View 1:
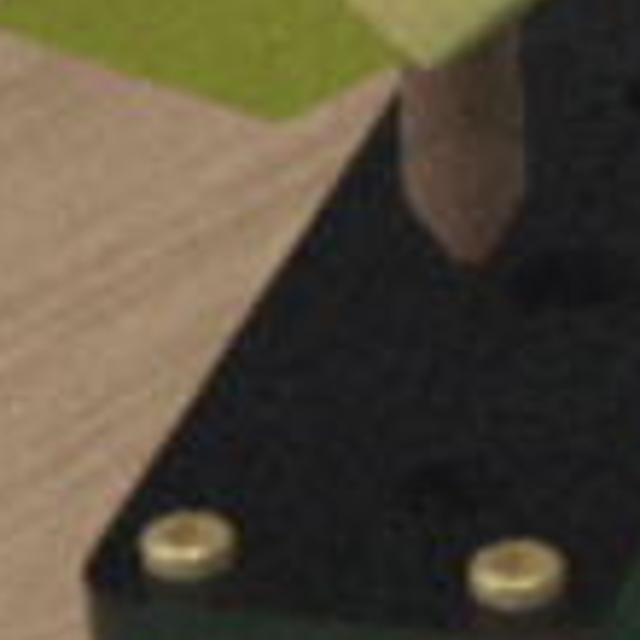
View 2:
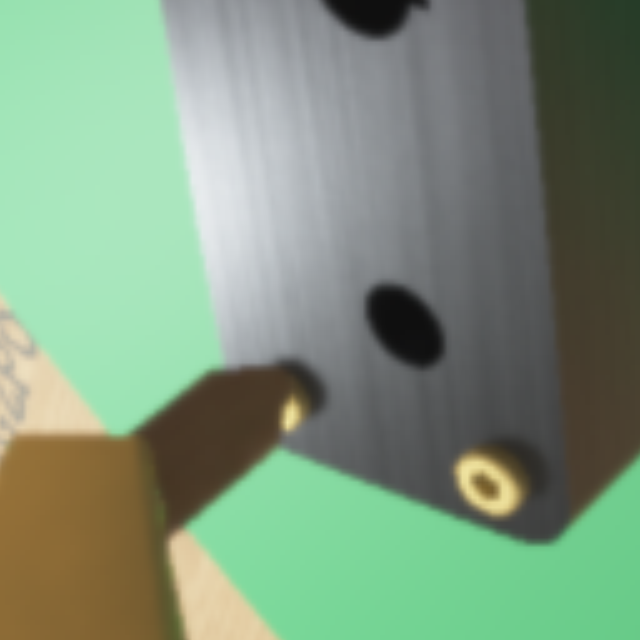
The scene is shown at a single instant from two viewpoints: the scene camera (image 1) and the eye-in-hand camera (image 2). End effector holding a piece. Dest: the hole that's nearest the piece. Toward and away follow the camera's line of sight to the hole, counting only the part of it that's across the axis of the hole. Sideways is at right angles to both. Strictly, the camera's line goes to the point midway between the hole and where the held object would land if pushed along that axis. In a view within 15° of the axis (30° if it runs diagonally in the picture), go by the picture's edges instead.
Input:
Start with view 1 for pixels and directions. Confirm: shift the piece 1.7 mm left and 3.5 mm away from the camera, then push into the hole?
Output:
Not yet. That move goes the wrong way. Move the piece 1.7 mm left and 3.5 mm toward the camera. Then push it straight in.
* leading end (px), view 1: (469, 254)
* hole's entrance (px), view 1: (453, 487)
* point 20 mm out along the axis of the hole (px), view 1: (429, 152)
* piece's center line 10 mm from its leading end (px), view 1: (459, 85)
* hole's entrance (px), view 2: (404, 326)
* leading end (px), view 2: (280, 378)
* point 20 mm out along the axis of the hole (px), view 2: (195, 493)
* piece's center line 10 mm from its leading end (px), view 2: (169, 469)
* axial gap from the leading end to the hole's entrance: 12.2 mm
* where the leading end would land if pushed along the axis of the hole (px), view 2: (405, 279)
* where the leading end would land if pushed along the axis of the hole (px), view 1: (482, 454)

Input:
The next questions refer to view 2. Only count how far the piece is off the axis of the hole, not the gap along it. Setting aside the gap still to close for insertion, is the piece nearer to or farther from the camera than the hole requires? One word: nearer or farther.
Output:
nearer

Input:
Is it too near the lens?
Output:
Yes
